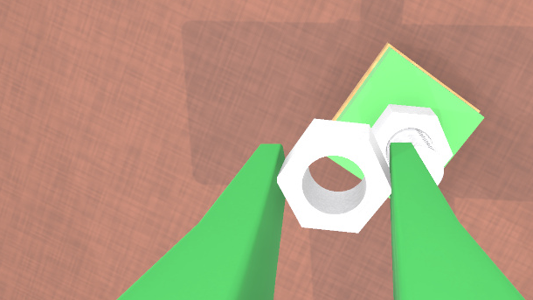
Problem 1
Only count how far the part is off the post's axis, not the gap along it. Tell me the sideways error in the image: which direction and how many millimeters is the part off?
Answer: Left, 22 mm
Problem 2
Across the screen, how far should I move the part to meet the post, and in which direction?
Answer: 22 mm to the right
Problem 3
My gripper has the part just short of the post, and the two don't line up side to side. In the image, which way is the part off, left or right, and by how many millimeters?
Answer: Left, 22 mm
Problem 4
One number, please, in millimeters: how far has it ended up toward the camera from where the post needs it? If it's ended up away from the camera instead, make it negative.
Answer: +10 mm
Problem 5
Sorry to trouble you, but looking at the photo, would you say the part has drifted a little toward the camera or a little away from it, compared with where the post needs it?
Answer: toward
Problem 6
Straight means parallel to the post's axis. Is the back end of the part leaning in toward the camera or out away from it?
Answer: away
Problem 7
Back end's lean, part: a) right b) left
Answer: b
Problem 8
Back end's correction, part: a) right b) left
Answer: a
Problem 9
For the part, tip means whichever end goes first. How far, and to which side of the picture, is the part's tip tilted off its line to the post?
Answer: 3.6° to the right
